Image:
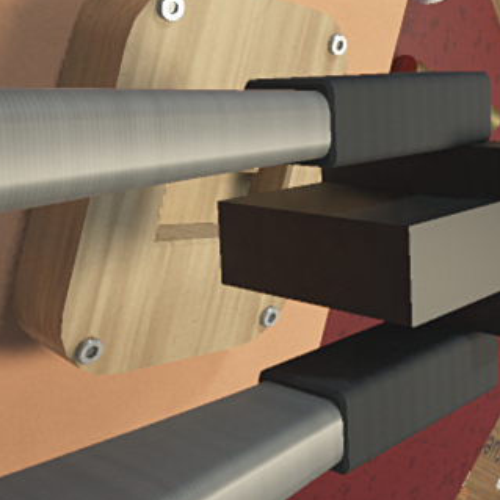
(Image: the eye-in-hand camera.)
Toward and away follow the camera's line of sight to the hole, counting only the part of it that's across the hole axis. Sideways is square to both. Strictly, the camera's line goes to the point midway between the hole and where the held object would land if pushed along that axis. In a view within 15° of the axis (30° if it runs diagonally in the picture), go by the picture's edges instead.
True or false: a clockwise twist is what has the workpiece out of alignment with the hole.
False

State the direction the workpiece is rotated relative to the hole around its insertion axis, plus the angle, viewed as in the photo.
counterclockwise, 9°

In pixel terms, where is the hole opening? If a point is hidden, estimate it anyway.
(227, 206)

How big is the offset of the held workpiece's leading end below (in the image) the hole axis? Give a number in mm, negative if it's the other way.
-1.3

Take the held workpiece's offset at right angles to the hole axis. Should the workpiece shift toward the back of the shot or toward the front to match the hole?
Toward the back

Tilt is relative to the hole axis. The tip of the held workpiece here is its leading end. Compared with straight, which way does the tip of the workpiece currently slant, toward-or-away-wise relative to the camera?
Away from the camera

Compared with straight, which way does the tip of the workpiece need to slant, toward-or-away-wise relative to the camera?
Toward the camera

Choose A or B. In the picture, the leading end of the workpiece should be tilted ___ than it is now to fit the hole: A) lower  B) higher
B

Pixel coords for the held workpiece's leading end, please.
(293, 225)

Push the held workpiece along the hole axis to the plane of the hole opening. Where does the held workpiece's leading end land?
(187, 180)

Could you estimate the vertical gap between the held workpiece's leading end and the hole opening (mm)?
24.4

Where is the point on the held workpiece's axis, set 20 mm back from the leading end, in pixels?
(388, 240)
